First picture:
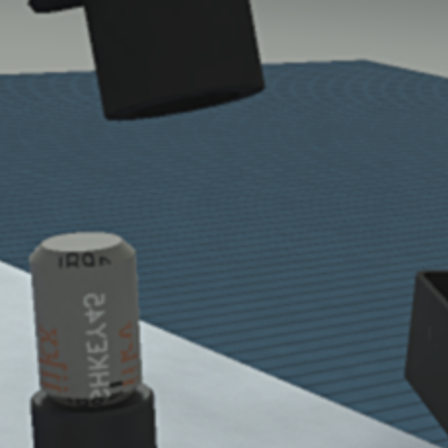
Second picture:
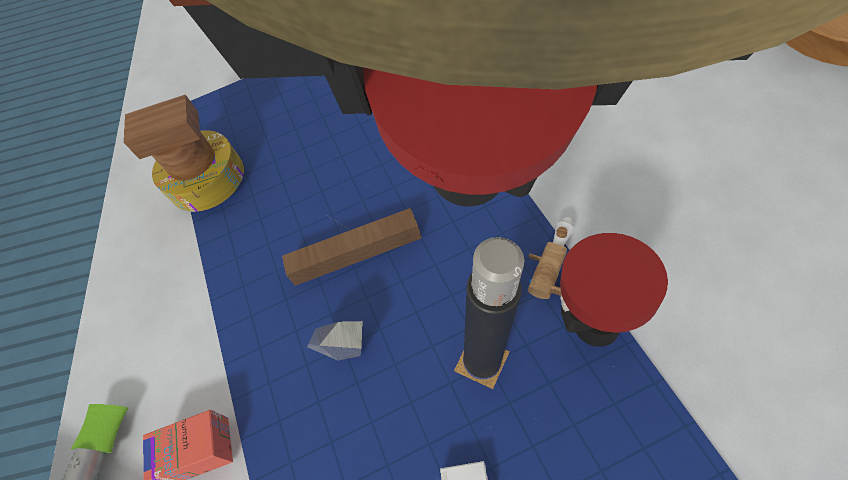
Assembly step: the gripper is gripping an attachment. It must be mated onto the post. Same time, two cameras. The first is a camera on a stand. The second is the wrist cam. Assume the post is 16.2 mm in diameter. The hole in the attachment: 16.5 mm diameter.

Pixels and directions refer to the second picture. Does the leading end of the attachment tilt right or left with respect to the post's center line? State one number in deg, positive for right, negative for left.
-2

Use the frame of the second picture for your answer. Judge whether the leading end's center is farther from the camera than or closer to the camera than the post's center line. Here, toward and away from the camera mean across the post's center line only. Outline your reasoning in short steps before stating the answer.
The second picture: leading end at [468, 169], post at [499, 256]
The first picture: leading end at [185, 104], post at [81, 241]
Let g be the gap along the axis, d the offset away from the second picture's camera, and s the offset to the right in the second picture
s ≈ -11.8 mm
In the second picture it looks 24.1 mm out along the axis: 0.45 g + 0.89 d + 0.07 s = 24.1
In the first picture it looks 18.3 mm out along the axis: 0.97 g - 0.22 d - 0.06 s = 18.3
Solving: g = 22.0 mm, d = 16.9 mm
Final answer: Farther

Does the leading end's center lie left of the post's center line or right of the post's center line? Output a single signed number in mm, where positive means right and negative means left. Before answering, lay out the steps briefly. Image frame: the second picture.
Leading end at [468, 169], post at [499, 256]
Gap along the axis ≈ 21.9 mm
Pushed straight on, it lands at [466, 208]
Its miss has a component of 36.4 px left
Scale that way ≈ 3.1 px/mm
Offset = 36.4 / 3.1 = 11.7 mm
Final answer: -11.7

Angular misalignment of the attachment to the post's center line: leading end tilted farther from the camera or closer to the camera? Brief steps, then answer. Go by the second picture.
If it were straight, the attachment would be seen about 36° from end-on
It's seen about 19° from end-on
Its back end leans 36 - 19 = 17° closer to the camera, so its leading end points farther from the camera
Final answer: Farther

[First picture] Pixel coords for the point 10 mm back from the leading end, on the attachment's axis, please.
[172, 33]

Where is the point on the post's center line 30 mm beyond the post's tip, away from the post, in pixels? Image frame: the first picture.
[68, 40]

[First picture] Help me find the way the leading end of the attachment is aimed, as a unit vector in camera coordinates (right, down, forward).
[0.18, 0.98, 0.09]

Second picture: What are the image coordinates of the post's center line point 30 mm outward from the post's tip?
[507, 205]

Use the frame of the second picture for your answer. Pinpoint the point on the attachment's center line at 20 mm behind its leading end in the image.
[471, 143]

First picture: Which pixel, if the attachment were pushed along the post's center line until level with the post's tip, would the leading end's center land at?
[192, 255]

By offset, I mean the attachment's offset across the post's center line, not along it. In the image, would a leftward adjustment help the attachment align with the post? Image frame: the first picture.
Yes

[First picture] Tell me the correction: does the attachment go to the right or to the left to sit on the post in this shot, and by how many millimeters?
To the left, 16.3 millimeters
